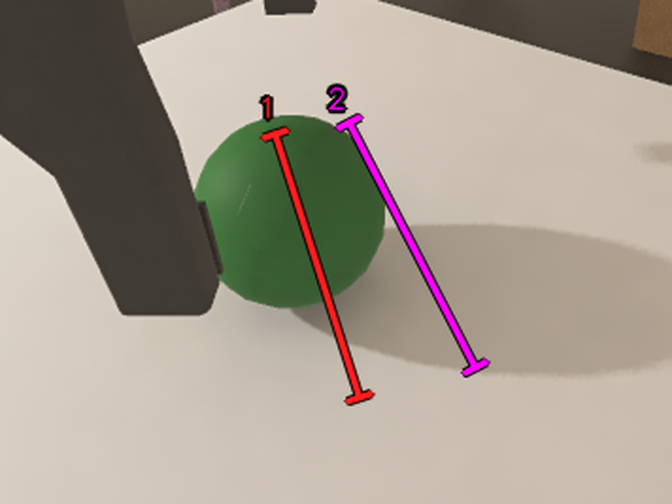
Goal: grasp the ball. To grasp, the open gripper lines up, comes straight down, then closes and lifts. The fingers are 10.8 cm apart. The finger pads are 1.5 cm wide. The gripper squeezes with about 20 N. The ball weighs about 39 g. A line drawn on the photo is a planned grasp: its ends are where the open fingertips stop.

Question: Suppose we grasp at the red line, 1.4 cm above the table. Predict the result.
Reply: It's held firmly, and lifts cleanly.
